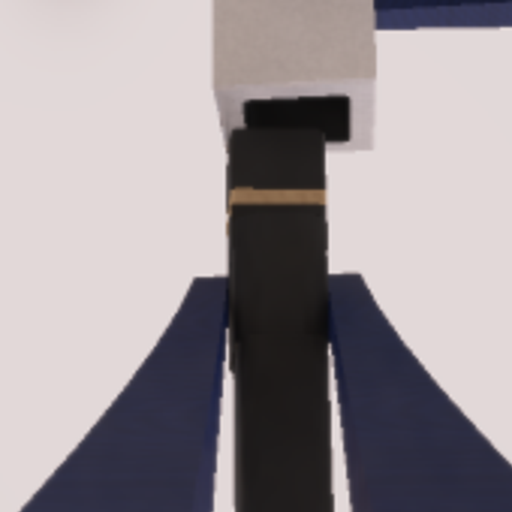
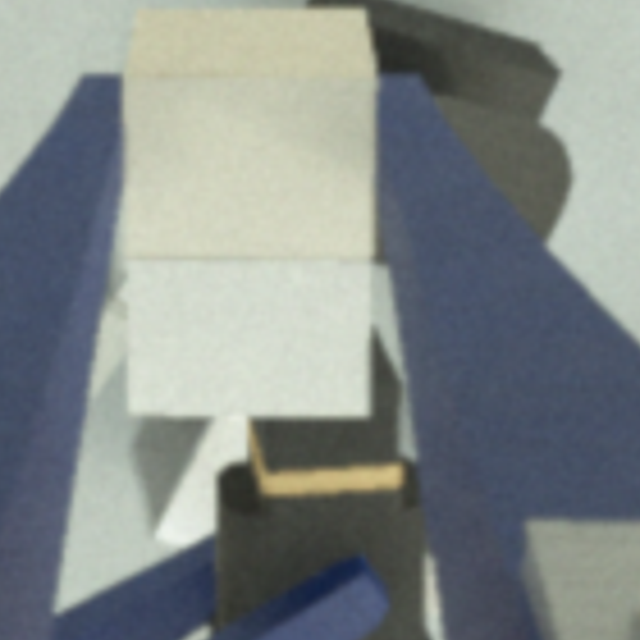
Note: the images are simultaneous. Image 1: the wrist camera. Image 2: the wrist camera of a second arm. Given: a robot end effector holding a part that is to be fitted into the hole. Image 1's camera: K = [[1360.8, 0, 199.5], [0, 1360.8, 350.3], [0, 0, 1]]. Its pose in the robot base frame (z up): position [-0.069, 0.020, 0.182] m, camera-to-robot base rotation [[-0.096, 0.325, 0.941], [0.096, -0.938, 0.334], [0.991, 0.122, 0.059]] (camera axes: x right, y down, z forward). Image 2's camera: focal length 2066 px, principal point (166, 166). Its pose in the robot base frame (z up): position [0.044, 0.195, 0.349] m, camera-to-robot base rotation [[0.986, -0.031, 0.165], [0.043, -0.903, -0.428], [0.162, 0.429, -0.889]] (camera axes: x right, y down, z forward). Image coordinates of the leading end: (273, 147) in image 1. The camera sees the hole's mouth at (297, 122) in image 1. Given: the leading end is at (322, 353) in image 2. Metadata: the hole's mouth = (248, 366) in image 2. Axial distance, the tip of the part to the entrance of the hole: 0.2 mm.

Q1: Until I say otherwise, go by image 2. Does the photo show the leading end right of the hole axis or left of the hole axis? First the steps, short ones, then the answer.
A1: Leading end at (322, 353), hole at (248, 366)
Gap along the axis ≈ 0.2 mm
Pushed straight in, it lands at (322, 351)
Its miss has a component of 74.3 px right
Scale that way ≈ 11.59 px/mm
Offset = 74.3 / 11.59 = 6.4 mm
Answer: right
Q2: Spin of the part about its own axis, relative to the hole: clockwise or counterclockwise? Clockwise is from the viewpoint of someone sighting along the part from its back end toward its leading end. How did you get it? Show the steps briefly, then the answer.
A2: Across its leading end, its midline runs from (258, 357) to (386, 349)
Matched to the hole, that would run from (257, 353) to (387, 353)
So it's rolled about 8° clockwise
Answer: clockwise
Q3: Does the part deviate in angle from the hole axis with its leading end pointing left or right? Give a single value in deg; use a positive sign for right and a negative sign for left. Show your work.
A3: Leading end at (322, 353)
20 mm back along its center line: (321, 554)
If it were straight, that would be at (318, 554)
The difference has a component of 2.4 px right
At about 11.09 px/mm, that's 2.4 / 11.09 = 0.2 mm
Its back end leans asin(0.2 / 20) = 1° that way, so its leading end points left
Answer: -1
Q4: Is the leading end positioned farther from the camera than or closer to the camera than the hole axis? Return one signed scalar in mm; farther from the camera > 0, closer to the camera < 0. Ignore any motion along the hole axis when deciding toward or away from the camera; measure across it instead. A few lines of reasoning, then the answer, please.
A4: Image 2: leading end at (322, 353), hole at (248, 366)
Image 1: leading end at (273, 147), hole at (297, 122)
Let g be the gap along the axis, d the offset away from image 2's camera, and s the offset to the right in image 2
s ≈ 6.4 mm
In image 2 it looks -1.2 mm out along the axis: 0.9 g - 0.43 d + 0.01 s = -1.2
In image 1 it looks -3.1 mm across the axis (right is positive): -1.0 d + 0.05 s = -3.1
Solving: g = 0.2 mm, d = 3.4 mm
Answer: 3.4
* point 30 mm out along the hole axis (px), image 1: (303, 353)
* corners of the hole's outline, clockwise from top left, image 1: (240, 100), (350, 94), (350, 142), (248, 147)
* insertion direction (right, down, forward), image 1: [0.00, -0.96, 0.29]
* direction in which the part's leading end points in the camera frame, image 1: [0.00, -0.96, 0.28]
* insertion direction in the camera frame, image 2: [-0.01, -0.94, -0.34]
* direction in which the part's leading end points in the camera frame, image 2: [-0.02, -0.94, -0.34]
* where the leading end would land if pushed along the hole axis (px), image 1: (273, 146)
